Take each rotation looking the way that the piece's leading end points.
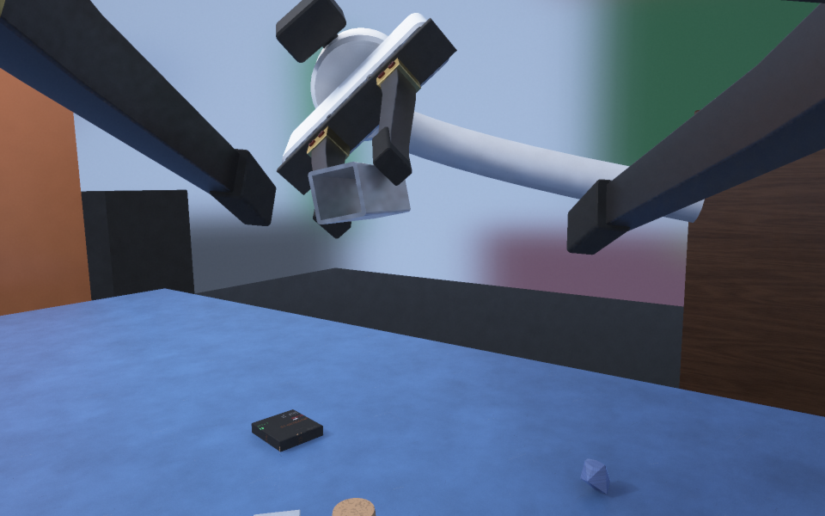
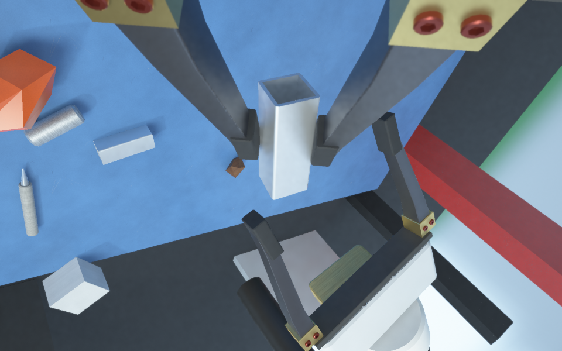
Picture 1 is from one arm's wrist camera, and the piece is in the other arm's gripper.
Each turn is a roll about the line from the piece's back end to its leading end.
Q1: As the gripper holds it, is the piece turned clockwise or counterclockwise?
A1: counterclockwise
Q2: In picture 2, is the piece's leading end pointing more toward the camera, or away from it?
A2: away
